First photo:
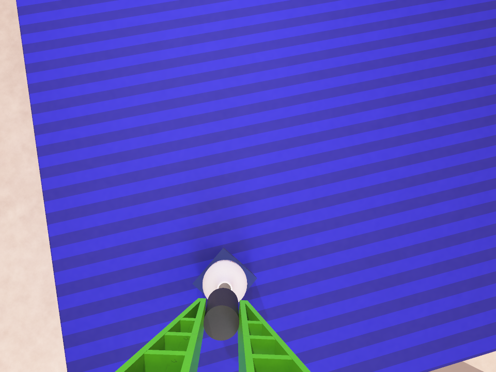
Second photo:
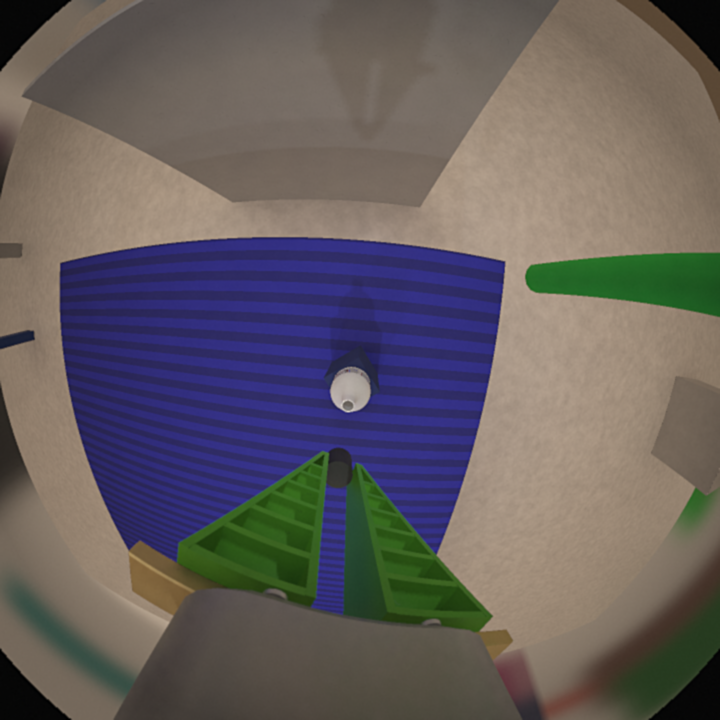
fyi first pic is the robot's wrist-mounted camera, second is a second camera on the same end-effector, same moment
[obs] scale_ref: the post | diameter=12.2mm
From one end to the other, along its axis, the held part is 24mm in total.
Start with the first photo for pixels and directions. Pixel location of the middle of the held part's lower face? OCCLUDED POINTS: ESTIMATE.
(222, 302)
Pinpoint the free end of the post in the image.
(224, 289)
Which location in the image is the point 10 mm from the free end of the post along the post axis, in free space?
(224, 291)
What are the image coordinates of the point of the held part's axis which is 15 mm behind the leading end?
(221, 314)
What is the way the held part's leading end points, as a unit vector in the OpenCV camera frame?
[-0.05, -0.03, 1.00]
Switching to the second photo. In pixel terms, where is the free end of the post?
(347, 405)
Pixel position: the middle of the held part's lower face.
(338, 459)
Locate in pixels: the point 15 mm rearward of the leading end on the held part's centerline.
(338, 468)
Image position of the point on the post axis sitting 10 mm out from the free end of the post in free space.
(347, 410)
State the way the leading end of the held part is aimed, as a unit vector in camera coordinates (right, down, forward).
[-0.05, -0.03, 1.00]
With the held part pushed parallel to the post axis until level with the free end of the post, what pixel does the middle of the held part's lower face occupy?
(347, 409)
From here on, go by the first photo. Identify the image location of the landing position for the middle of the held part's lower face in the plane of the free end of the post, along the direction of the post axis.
(223, 284)
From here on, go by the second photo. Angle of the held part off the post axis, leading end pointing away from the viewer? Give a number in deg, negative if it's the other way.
12
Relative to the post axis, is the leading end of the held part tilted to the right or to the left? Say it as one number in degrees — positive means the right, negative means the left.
-2
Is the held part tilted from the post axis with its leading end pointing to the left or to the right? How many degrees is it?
left, 2 deg
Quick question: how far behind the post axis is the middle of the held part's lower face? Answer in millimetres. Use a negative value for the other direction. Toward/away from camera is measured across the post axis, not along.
3.8
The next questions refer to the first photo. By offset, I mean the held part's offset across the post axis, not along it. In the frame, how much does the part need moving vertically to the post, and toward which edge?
3.8 mm, toward the bottom edge
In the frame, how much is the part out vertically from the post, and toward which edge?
3.8 mm, toward the top edge
